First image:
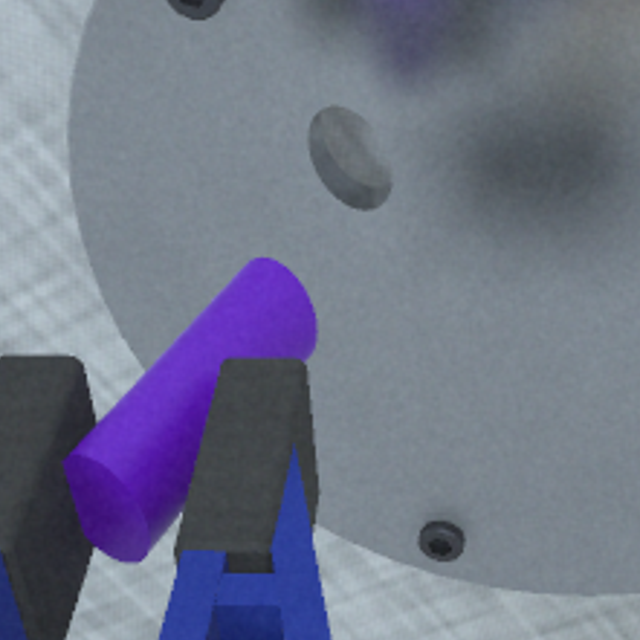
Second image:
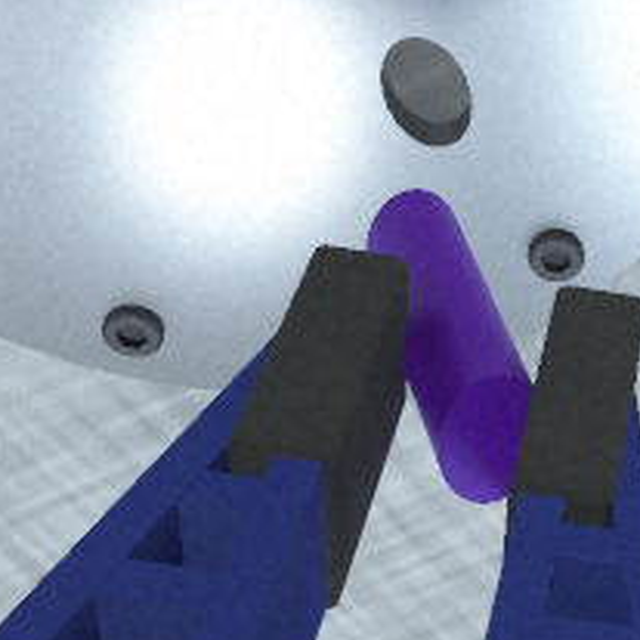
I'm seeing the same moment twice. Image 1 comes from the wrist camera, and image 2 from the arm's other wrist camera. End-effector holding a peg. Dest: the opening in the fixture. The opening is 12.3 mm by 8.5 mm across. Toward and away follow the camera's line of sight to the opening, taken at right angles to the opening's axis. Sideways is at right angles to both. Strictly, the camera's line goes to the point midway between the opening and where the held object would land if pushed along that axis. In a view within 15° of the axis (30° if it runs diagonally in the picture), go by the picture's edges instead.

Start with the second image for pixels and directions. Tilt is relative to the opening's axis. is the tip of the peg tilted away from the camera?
yes
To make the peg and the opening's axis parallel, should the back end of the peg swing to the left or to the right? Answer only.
Left
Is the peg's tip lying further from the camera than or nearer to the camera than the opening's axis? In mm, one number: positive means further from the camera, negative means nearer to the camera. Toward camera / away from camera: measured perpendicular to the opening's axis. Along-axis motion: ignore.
0.0
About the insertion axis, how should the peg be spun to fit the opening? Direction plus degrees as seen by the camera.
CCW 18°
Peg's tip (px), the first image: [277, 312]
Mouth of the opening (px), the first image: [350, 159]
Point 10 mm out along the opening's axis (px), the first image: [326, 210]
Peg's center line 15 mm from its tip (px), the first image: [188, 414]
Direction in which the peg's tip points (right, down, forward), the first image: [0.40, -0.67, 0.63]
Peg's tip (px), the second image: [413, 250]
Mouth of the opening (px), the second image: [426, 93]
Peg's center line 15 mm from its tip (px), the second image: [454, 348]
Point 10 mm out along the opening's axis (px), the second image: [422, 145]
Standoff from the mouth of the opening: 27.6 mm
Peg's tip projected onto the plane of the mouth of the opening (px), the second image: [426, 93]
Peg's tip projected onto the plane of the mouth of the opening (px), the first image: [350, 159]
